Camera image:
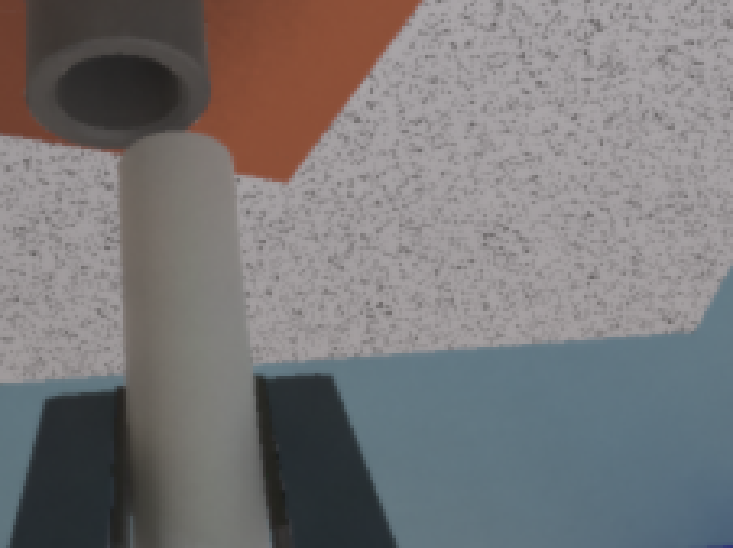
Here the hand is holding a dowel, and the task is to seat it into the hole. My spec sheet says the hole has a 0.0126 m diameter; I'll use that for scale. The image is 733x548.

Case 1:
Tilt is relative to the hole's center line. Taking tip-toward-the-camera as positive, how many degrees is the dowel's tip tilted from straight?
-3 degrees
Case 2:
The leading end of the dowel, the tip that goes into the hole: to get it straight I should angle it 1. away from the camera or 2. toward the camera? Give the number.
2
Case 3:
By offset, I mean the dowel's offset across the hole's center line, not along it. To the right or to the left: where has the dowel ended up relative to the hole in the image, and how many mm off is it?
To the right, 5.3 mm
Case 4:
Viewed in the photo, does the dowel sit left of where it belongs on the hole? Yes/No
No
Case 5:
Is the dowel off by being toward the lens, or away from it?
Away from the lens, 7.4 mm.
